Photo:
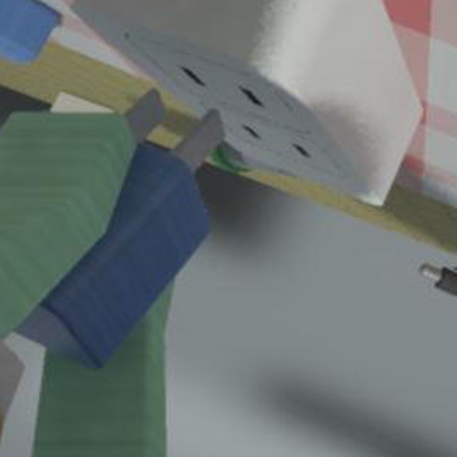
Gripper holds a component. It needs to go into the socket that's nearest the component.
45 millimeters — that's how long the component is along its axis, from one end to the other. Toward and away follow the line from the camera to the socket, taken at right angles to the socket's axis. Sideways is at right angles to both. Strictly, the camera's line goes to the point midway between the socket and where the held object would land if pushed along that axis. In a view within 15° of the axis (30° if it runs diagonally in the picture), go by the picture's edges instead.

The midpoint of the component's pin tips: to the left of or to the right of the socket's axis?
left
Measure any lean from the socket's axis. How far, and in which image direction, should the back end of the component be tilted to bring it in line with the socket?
13° to the right
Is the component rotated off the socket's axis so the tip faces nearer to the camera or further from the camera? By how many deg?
further, 22°
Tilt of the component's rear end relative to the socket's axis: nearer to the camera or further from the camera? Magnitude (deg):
nearer, 22°
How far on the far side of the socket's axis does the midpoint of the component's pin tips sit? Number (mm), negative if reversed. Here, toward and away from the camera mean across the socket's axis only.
2.9
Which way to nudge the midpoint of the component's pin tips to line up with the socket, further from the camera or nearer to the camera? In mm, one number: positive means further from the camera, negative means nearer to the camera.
-2.9
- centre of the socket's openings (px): (222, 86)
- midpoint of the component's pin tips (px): (190, 110)
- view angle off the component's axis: 59°
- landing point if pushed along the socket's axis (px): (205, 82)
